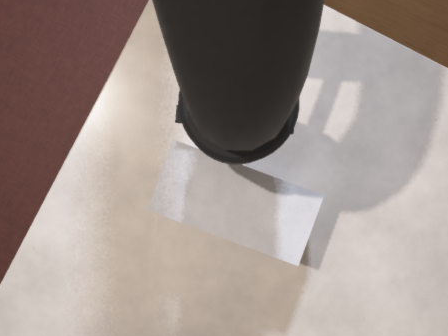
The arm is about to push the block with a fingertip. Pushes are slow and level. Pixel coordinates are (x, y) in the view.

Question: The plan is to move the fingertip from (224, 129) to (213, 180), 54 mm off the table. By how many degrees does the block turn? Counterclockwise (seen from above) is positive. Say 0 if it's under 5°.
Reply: 16
